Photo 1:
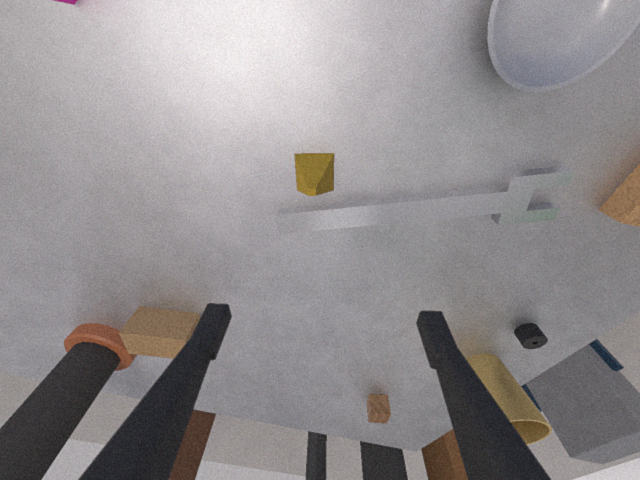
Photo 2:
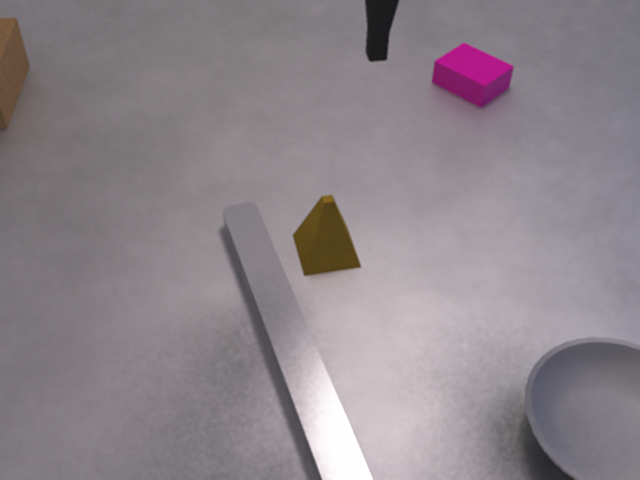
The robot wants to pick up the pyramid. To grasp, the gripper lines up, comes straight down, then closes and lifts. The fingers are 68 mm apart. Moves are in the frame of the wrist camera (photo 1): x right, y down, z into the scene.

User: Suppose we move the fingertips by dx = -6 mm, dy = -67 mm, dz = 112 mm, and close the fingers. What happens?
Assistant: It's held firmly, and lifts cleanly.

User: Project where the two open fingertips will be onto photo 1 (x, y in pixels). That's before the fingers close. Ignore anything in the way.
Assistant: (270, 187) and (357, 189)
